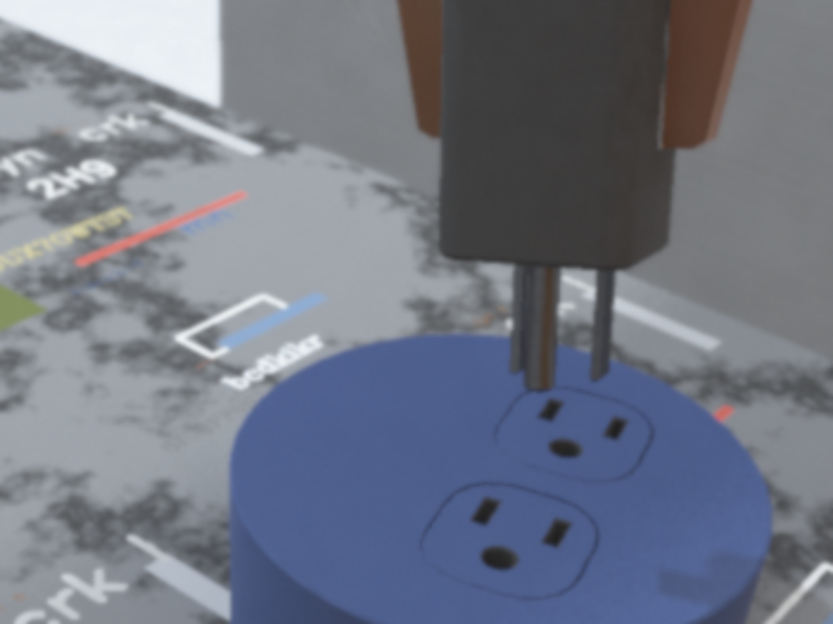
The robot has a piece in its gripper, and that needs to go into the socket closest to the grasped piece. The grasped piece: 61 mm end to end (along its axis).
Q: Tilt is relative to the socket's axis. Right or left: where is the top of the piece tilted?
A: left
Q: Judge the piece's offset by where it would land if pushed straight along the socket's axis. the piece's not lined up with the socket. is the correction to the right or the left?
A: to the left
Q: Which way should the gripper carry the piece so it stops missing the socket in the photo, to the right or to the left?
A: It should carry it to the left.
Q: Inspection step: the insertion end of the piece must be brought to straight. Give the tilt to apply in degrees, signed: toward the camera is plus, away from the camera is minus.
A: -17.9°
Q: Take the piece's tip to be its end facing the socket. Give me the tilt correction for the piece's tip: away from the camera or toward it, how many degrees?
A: Away from the camera, 17.9°
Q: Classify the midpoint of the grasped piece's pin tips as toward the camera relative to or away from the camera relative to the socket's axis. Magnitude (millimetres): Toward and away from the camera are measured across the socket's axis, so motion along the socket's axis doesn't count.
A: toward, 0.6 mm
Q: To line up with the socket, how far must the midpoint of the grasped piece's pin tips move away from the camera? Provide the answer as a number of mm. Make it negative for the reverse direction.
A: +0.6
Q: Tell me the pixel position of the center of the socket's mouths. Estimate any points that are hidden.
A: (511,538)
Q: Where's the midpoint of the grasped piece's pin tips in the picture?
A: (549,381)
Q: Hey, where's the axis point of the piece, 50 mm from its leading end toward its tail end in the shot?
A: (568,18)
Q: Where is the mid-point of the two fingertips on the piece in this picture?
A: (564,142)
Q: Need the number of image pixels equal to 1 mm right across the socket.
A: 6.0
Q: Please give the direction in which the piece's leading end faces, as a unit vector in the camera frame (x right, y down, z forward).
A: [-0.02, 0.92, 0.39]
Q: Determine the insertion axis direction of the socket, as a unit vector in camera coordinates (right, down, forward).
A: [-0.08, 0.74, 0.66]
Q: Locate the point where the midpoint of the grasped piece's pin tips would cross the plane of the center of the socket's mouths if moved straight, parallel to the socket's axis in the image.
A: (523,542)
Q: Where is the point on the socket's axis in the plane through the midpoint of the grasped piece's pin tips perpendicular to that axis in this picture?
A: (536,377)
